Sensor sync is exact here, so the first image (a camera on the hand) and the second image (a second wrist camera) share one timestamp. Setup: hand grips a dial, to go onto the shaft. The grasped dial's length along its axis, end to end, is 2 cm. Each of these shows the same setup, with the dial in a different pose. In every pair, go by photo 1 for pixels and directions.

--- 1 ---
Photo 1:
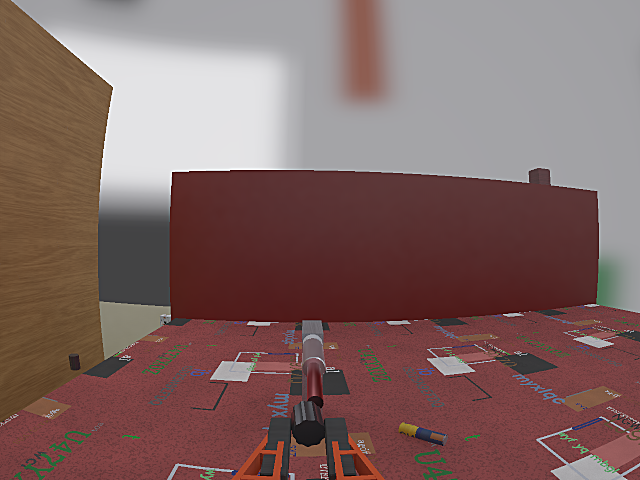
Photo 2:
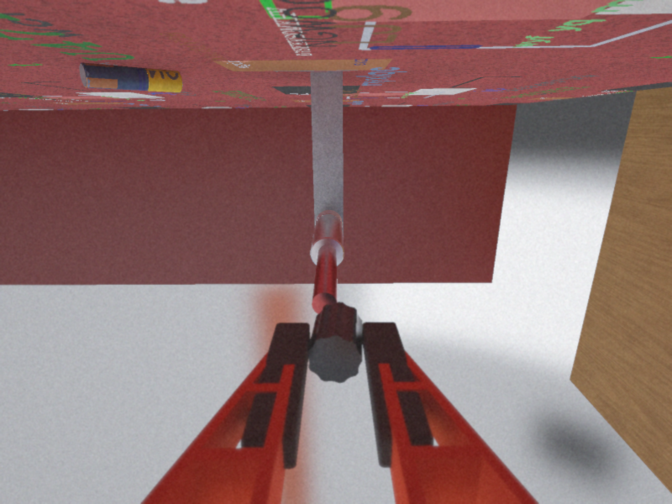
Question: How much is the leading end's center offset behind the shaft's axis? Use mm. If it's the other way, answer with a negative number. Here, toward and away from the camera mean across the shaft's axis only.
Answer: -0.3
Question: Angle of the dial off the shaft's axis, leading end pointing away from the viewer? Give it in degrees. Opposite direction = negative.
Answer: 0
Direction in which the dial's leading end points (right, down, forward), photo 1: [-0.11, 0.01, 0.99]

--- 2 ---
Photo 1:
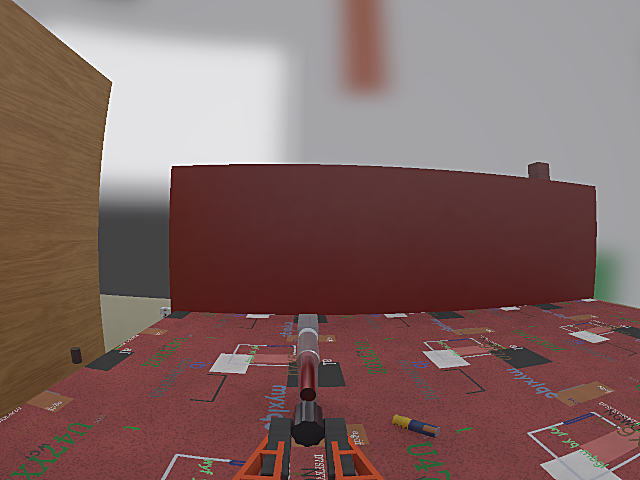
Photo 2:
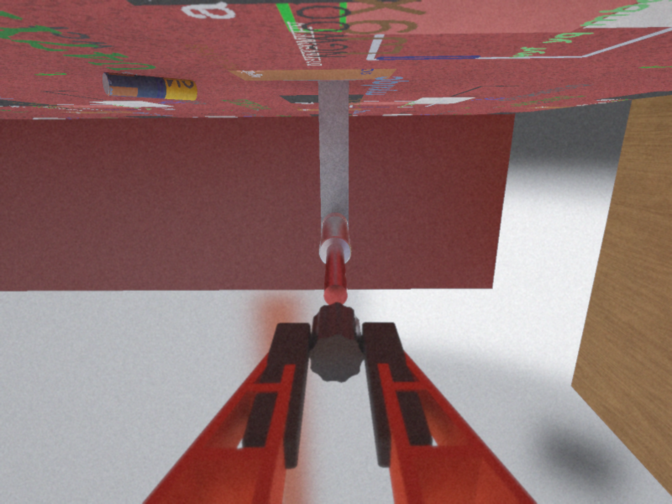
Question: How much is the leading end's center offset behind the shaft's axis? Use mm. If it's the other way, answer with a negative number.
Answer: 0.0
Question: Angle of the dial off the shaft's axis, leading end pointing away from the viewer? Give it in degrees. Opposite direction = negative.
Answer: 0
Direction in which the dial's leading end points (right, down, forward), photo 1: [-0.03, -0.01, 1.00]

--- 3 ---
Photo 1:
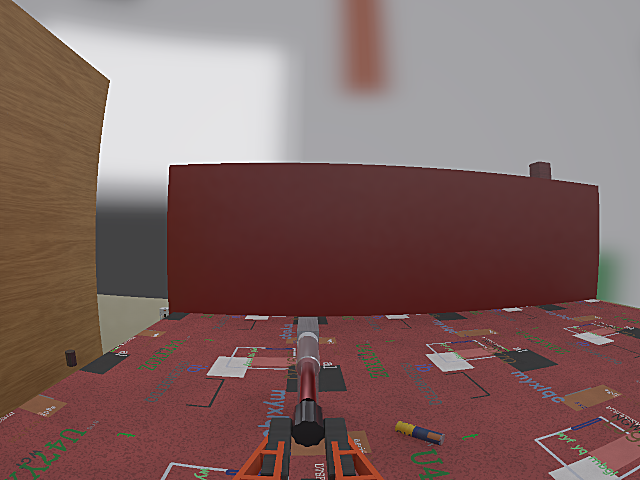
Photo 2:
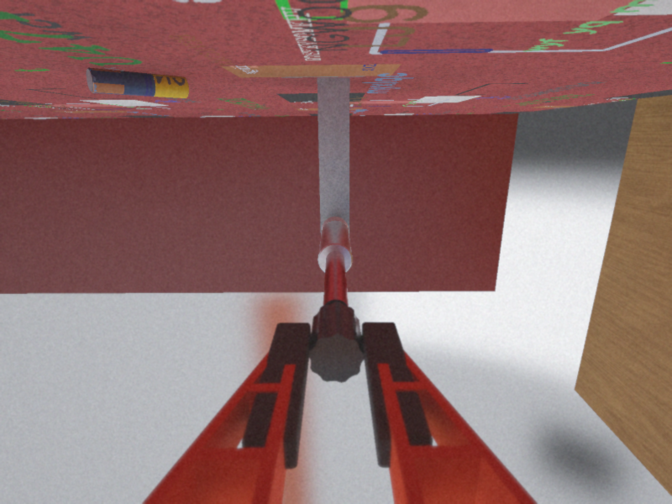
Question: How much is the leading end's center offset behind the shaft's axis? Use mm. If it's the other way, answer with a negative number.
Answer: 0.0
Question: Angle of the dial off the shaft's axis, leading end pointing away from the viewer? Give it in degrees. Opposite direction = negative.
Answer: 0
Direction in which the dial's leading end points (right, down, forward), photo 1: [-0.03, -0.01, 1.00]
